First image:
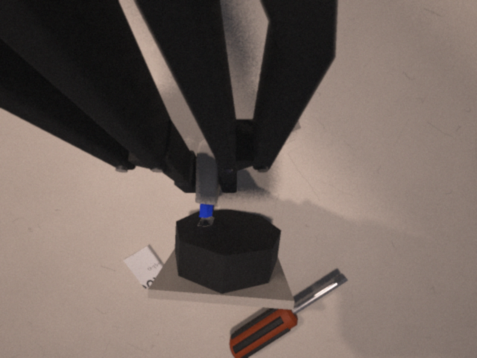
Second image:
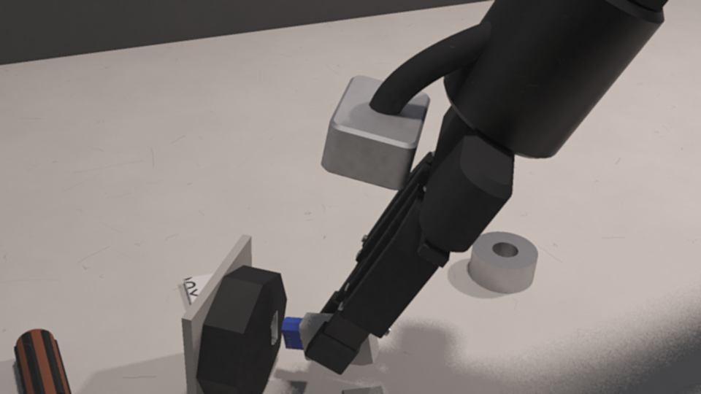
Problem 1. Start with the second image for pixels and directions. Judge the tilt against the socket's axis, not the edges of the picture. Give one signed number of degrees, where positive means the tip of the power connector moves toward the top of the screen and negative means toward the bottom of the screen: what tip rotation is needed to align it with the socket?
8

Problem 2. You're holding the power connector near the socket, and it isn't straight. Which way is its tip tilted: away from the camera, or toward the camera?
away

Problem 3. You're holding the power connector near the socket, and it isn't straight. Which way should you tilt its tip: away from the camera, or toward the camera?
toward

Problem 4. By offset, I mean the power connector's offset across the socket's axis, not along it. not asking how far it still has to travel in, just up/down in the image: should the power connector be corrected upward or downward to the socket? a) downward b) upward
b

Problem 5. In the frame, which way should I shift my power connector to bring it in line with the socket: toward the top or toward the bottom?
top
